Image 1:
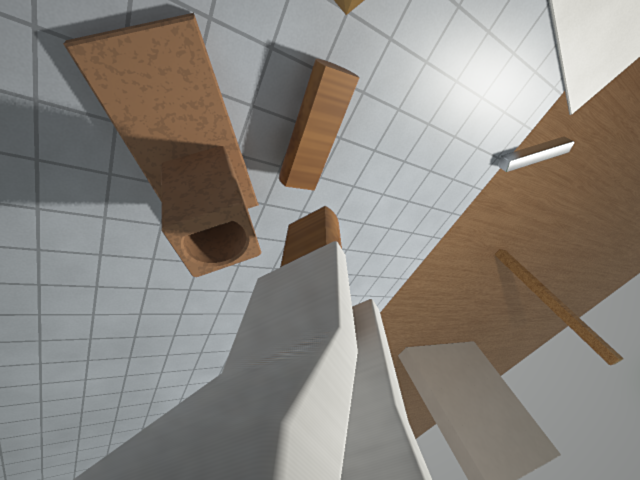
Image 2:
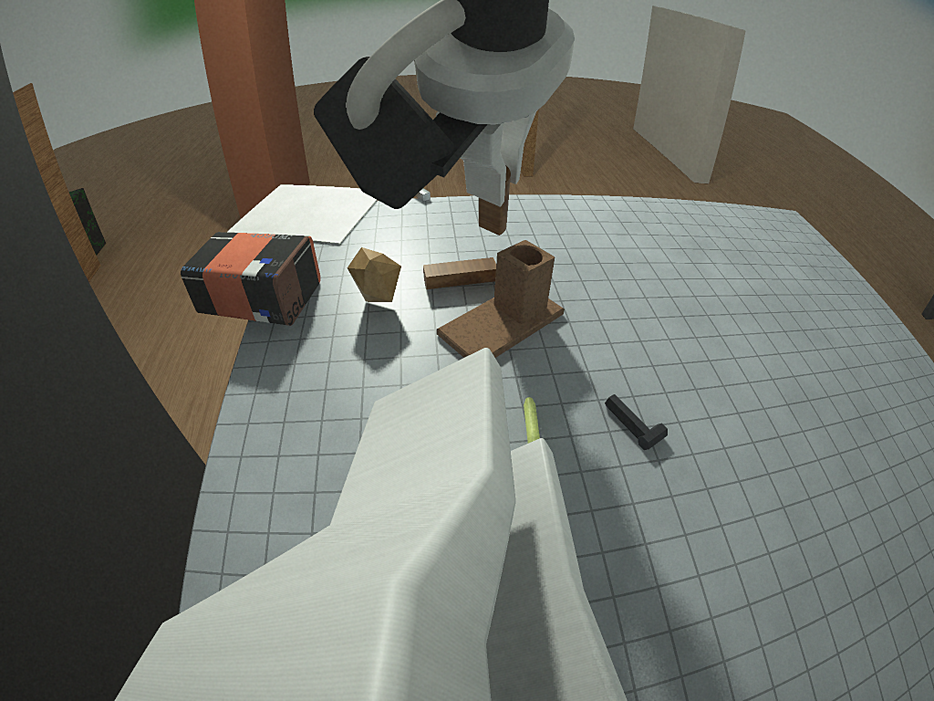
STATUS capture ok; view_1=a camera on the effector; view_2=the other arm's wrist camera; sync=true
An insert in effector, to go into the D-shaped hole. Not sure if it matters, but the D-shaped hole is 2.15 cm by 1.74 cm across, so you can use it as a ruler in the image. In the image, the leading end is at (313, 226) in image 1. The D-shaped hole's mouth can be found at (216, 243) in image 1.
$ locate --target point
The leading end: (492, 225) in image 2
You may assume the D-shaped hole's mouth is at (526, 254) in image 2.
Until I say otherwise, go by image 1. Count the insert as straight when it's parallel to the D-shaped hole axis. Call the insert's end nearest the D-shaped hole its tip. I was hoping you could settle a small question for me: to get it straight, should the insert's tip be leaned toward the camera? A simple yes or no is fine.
Yes
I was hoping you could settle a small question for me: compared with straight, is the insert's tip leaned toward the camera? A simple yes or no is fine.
No
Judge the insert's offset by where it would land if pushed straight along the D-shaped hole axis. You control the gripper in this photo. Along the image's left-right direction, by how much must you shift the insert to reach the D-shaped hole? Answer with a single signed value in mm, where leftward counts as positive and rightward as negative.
+35 mm
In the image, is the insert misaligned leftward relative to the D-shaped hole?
No
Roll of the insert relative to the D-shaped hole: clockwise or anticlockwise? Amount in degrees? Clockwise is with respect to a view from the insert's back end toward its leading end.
19.4° anticlockwise
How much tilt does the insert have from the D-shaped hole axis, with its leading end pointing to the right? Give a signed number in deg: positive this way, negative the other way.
17.0
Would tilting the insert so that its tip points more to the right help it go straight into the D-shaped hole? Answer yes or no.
no
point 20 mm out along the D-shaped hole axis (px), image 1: (224, 285)
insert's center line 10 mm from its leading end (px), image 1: (313, 239)
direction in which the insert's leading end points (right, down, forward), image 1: [0.00, -0.48, 0.88]
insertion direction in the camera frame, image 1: [-0.34, -0.65, 0.68]
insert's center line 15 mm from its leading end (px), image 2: (493, 212)
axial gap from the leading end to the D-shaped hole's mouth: 5 mm
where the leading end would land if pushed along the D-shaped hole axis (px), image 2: (492, 231)
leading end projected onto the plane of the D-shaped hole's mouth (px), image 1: (309, 219)
